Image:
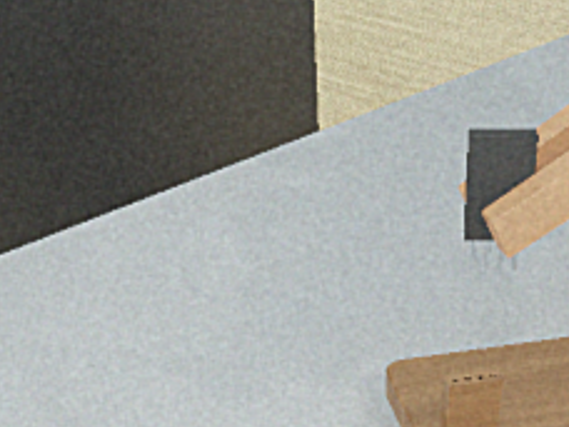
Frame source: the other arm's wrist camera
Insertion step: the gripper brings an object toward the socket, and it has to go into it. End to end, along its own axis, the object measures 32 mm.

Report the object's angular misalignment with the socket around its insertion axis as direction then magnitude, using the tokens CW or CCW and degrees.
CW 16
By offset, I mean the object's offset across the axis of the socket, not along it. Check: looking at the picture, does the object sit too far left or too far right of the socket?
Too far right
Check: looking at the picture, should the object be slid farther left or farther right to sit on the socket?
Farther left
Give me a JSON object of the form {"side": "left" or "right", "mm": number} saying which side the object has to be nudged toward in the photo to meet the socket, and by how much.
{"side": "left", "mm": 2.0}
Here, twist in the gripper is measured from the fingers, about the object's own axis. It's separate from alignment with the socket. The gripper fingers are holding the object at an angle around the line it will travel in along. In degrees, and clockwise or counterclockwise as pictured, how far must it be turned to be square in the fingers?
20 degrees, counterclockwise
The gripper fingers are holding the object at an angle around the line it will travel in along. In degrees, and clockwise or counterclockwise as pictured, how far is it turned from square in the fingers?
20 degrees, clockwise
